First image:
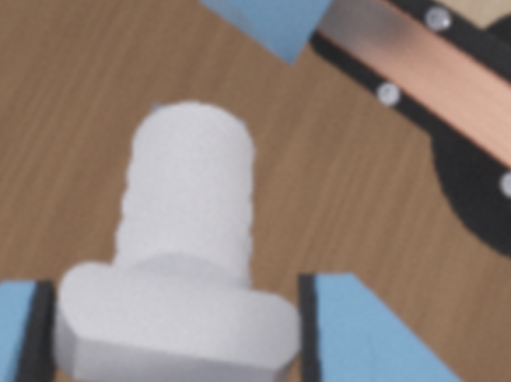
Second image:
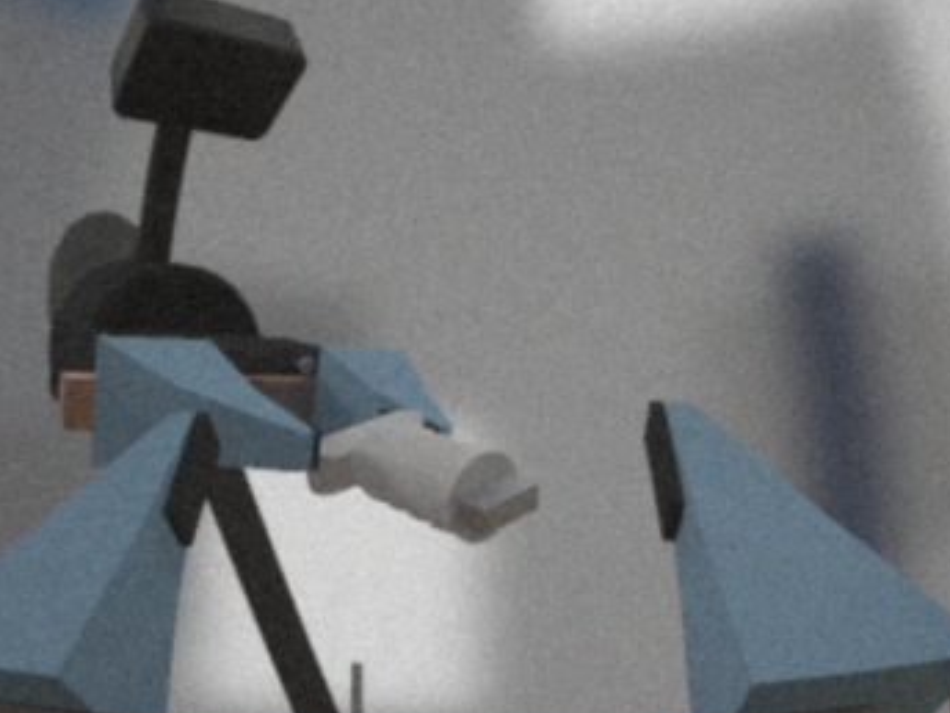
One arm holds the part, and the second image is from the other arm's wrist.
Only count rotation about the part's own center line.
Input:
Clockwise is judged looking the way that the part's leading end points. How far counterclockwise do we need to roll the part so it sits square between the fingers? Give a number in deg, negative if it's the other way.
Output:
16
